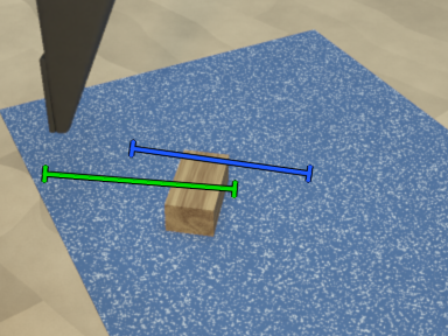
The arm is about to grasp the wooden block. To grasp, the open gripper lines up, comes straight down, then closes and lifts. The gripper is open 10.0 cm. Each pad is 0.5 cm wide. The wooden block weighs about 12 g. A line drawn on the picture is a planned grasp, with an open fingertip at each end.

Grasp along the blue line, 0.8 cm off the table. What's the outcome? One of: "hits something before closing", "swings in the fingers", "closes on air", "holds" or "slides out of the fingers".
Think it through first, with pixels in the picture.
Open fingertips: (132, 148) and (309, 173)
Way in: clear.
Between the pads: nothing. They close 0.3 cm to the side of it.
Answer: closes on air
